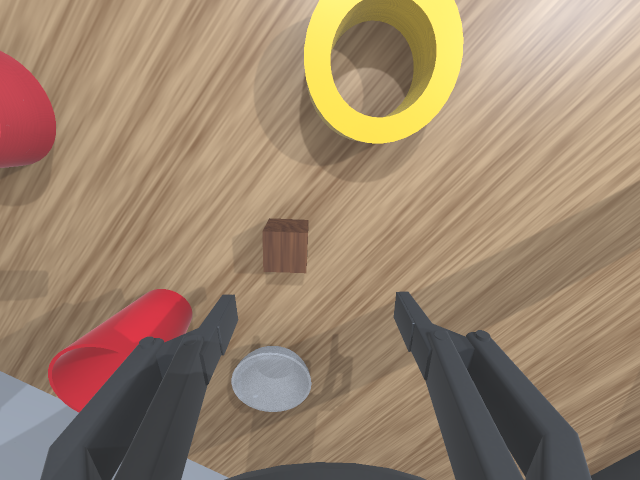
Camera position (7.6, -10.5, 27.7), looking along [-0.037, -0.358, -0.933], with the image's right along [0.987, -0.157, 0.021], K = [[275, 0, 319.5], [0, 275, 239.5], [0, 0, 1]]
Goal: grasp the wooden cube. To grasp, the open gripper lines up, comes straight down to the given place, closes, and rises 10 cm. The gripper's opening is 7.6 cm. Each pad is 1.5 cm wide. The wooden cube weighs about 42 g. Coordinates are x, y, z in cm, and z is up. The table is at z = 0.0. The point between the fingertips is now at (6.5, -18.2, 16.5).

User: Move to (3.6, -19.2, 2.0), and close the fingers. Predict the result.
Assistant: It's held firmly, and lifts cleanly.

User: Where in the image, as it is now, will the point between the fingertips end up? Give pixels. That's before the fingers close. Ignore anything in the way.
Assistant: (288, 233)

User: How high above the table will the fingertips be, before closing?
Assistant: 2.0 cm
